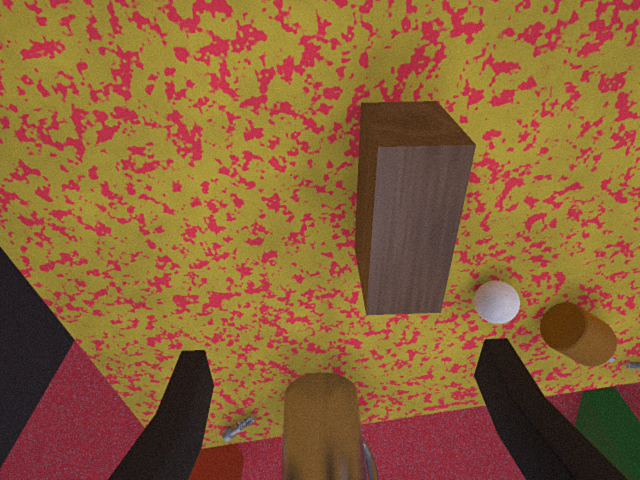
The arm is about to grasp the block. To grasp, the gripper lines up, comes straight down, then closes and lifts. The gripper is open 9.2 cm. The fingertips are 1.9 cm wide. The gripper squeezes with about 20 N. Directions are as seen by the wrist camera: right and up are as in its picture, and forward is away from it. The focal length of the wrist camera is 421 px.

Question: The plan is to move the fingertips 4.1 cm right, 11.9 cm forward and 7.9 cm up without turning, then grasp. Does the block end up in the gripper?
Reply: Yes

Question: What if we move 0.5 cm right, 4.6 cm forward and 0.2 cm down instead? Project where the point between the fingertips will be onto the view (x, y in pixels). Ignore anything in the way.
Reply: [349, 337]

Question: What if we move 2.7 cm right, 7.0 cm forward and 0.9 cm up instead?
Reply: [391, 305]
